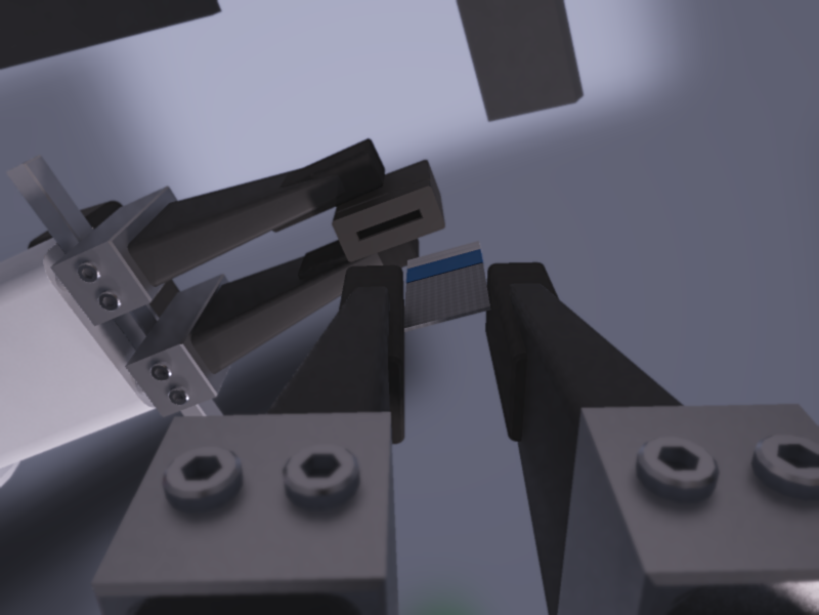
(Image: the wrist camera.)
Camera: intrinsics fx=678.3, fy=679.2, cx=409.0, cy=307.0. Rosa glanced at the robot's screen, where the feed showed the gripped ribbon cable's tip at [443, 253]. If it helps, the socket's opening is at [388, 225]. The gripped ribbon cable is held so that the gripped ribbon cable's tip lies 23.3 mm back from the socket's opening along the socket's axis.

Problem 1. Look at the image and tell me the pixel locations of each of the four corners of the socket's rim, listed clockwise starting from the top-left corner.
[355, 232], [418, 209], [421, 217], [359, 240]

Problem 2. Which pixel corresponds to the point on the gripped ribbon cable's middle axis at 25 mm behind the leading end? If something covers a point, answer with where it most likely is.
[446, 314]

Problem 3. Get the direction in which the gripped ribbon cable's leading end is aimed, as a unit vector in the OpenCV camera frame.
[0.03, -0.47, 0.88]

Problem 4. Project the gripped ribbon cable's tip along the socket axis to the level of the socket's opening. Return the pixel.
[438, 213]

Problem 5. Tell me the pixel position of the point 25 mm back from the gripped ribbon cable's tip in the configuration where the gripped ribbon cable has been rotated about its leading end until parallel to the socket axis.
[451, 312]

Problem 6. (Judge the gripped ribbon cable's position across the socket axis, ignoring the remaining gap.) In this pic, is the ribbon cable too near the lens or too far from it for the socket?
Too near

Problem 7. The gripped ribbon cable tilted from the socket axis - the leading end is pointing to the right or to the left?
Right

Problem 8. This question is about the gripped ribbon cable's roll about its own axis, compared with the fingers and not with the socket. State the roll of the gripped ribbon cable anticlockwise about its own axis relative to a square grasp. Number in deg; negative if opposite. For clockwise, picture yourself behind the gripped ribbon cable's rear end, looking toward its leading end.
16

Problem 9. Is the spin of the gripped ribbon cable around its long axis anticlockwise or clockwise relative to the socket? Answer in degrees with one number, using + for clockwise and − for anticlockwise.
3

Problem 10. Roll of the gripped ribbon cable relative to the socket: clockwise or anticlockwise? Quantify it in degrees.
Clockwise, 3°
